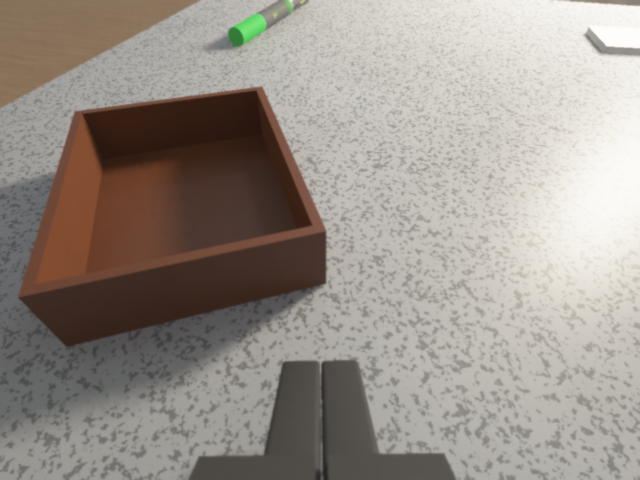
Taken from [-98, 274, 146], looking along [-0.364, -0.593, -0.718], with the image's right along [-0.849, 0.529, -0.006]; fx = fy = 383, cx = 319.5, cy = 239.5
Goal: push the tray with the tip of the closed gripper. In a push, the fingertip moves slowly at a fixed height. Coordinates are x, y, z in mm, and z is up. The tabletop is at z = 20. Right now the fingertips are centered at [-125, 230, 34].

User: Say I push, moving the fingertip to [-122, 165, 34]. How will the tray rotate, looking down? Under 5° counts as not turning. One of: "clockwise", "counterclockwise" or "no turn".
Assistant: no turn

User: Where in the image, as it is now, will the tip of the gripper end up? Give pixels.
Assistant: [227, 245]

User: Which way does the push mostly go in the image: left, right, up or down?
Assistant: up

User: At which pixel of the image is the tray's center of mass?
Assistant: [188, 196]
